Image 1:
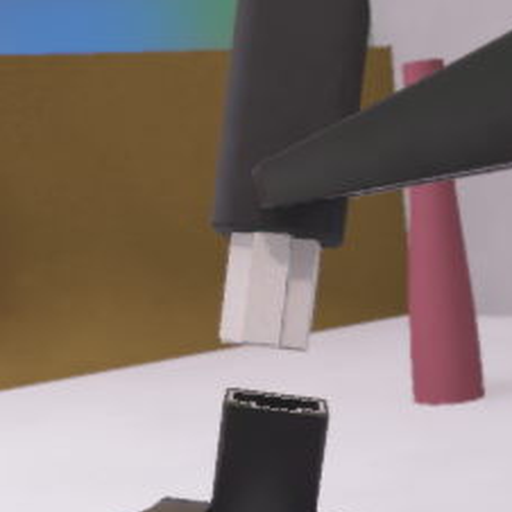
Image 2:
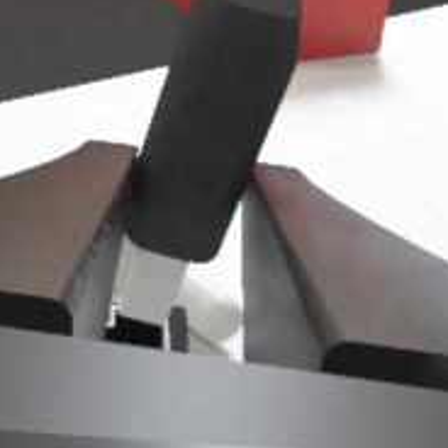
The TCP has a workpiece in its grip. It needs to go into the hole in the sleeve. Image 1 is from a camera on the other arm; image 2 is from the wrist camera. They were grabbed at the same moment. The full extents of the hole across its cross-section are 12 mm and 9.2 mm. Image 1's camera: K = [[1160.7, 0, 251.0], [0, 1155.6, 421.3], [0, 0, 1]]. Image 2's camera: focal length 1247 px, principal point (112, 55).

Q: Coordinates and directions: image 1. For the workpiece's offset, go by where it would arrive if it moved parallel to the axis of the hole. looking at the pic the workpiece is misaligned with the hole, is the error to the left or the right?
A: to the left
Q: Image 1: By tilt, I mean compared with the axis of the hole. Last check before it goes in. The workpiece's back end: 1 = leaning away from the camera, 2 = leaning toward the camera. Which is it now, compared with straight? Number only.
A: 1
